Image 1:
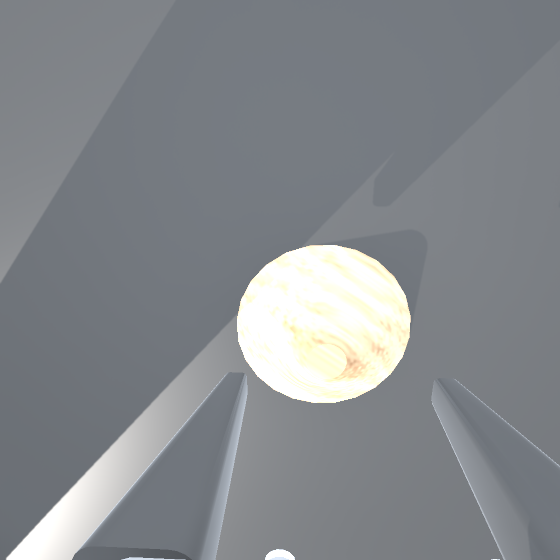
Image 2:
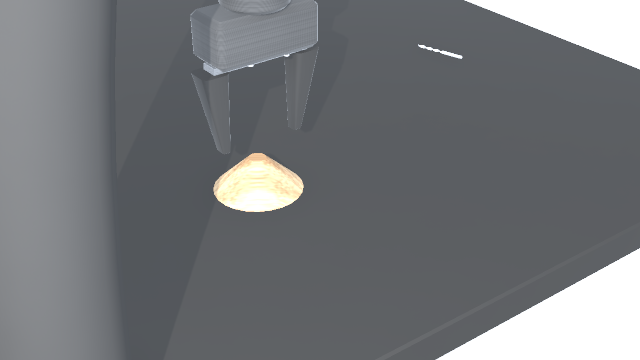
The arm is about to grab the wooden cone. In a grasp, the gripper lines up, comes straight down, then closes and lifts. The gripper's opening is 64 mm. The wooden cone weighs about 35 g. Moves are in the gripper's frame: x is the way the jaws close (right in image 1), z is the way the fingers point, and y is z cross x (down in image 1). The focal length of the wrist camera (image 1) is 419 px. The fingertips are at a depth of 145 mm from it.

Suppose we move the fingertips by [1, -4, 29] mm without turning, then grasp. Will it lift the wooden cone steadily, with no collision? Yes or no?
No

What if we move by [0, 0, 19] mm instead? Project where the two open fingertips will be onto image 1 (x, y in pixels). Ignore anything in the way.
[253, 358] and [417, 362]
